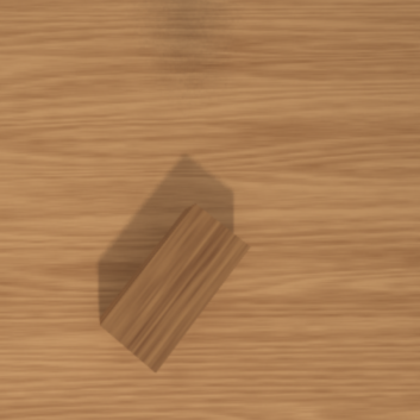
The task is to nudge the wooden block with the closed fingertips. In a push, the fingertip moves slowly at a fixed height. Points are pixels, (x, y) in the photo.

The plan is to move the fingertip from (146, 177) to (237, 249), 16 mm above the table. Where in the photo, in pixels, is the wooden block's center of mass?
(171, 283)

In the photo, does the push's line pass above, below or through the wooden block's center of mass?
Above it

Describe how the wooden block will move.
It slides, and turns clockwise by about 50° (seen from above).
